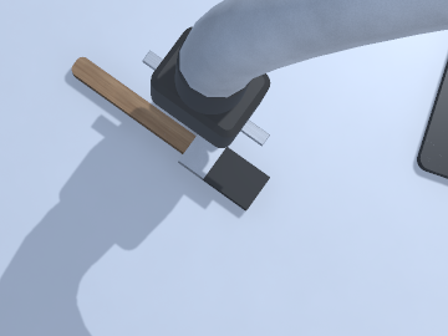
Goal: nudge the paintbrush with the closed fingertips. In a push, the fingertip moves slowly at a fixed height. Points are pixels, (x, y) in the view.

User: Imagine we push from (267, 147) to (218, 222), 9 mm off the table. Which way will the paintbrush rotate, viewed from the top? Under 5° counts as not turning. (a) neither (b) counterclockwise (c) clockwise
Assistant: c
